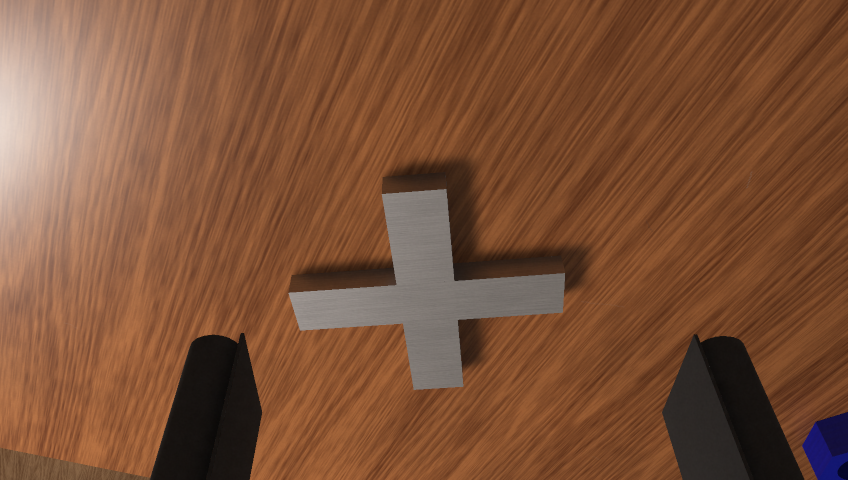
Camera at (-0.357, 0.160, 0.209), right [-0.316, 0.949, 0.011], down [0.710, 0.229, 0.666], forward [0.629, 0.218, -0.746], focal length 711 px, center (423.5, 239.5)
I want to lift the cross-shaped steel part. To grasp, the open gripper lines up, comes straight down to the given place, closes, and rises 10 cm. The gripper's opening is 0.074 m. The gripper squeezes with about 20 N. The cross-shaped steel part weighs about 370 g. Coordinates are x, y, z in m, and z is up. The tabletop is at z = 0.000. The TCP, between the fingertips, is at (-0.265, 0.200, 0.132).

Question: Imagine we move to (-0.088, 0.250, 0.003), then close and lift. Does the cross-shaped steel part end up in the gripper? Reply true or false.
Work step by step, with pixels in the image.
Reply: Open fingertips: (341, 394) and (495, 394)
Their height above the table: 0.003 m
Way in: clear.
Between the pads: nothing. They close 0.003 m to the side of it.
Answer: false

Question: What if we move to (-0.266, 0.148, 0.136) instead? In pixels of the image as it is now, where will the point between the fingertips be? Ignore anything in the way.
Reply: (150, 329)

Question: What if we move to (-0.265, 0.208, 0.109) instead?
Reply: (496, 289)

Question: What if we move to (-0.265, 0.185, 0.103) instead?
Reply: (386, 245)
